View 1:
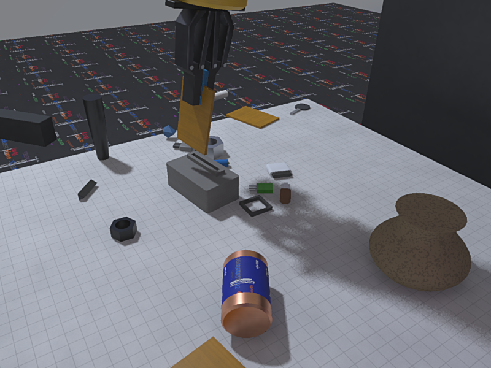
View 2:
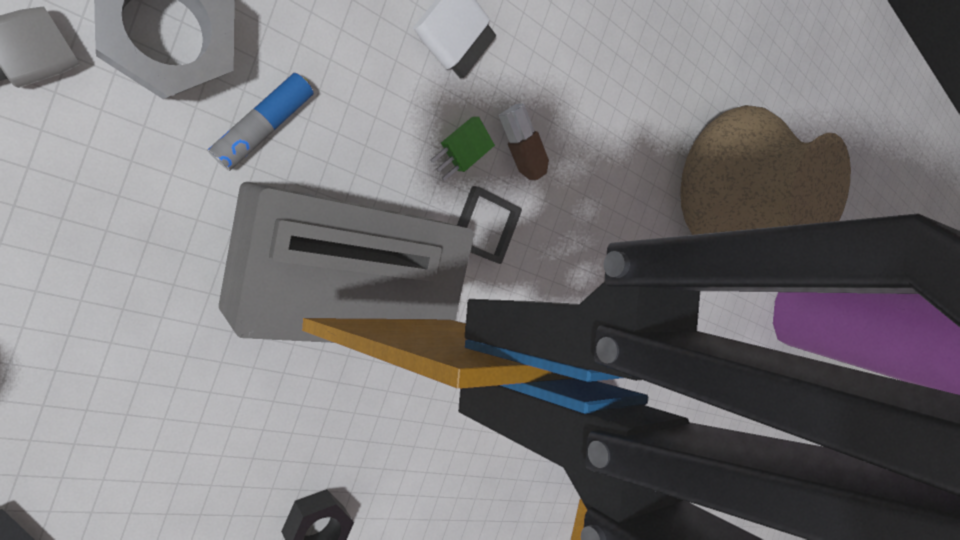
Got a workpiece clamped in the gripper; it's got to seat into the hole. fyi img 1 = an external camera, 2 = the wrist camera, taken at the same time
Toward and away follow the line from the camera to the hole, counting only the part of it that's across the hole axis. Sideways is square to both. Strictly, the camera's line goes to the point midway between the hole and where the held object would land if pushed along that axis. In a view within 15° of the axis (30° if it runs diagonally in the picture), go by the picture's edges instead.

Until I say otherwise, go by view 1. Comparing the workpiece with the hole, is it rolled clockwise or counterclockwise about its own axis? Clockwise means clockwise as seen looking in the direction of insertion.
Counterclockwise

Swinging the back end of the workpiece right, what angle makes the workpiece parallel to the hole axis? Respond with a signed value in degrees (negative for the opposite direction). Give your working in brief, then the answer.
Leading end at x=191, y=146
30 mm back along its center line: x=193, y=123
If it were straight, that would be at x=190, y=123
The difference has a component of 4.0 px right
At about 0.84 px/mm, that's 4.0 / 0.84 = 4.8 mm
Its back end leans asin(4.8 / 30) = 9° that way, so its leading end points left
So: -9

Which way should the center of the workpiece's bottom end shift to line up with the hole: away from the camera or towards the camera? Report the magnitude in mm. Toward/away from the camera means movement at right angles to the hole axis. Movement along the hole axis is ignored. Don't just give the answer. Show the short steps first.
View 1: leading end at x=191, y=146, hole at x=205, y=161
View 2: leading end at x=382, y=324, hole at x=364, y=253
Let g be the gap along the axis, d the offset away from view 1's camera, and s the offset to the right in view 1
s ≈ -16.4 mm
In view 1 it looks 19.3 mm out along the axis: 0.87 g + 0.49 d + 0.01 s = 19.3
In view 2 it looks 14.9 mm out along the axis: 0.41 g - 0.86 d + 0.31 s = 14.9
Solving: g = 28.0 mm, d = -9.9 mm
So: Away, 9.9 mm

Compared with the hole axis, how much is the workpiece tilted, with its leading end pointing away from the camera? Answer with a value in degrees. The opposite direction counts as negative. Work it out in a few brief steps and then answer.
If it were straight, the workpiece would be seen about 63° from end-on
It's seen about 65° from end-on
Its back end leans 65 - 63 = 2° away from the camera, so its leading end points towards the camera
So: -2

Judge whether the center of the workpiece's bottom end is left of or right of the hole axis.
Left

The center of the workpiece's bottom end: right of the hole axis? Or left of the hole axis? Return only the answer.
Left
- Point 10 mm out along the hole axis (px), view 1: x=204, y=154
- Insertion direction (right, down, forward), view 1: [-0.01, 0.84, 0.54]
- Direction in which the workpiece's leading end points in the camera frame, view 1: [-0.16, 0.86, 0.48]
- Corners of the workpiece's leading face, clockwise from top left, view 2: x=302, y=317, x=448, y=319, x=448, y=329, x=301, y=330
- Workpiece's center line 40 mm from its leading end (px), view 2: x=452, y=343
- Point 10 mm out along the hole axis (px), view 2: x=375, y=258
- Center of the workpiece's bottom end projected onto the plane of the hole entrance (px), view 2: x=351, y=303
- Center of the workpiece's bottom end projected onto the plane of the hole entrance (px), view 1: x=192, y=165

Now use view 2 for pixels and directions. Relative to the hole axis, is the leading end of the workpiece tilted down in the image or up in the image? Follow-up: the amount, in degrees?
Down, 9°
